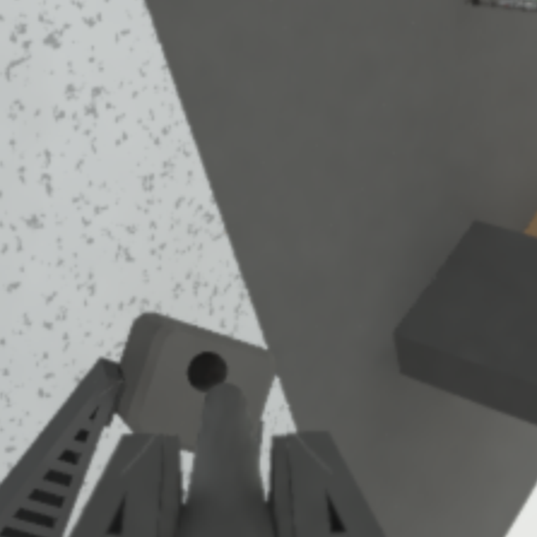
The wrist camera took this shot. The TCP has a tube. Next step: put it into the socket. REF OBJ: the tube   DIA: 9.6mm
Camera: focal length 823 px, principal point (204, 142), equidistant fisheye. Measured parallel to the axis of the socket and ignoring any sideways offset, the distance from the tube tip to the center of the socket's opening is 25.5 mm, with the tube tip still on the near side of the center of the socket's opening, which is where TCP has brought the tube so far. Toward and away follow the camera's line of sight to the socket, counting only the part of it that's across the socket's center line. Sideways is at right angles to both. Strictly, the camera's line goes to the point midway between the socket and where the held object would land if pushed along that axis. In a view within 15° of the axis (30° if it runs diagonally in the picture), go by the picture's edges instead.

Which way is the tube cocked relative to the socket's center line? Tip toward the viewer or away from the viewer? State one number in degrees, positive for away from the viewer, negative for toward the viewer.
+16

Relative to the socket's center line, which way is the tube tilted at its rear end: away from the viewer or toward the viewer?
toward

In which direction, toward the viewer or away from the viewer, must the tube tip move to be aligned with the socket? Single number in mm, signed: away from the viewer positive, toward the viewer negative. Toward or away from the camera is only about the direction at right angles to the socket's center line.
+0.9
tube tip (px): (225, 403)
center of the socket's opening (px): (207, 372)
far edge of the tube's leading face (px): (243, 414)
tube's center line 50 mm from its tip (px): (225, 442)
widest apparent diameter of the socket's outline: 42 px
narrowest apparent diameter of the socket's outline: 40 px
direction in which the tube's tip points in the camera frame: [0.02, 0.18, 0.98]
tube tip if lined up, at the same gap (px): (238, 388)
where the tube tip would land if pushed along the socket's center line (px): (195, 385)
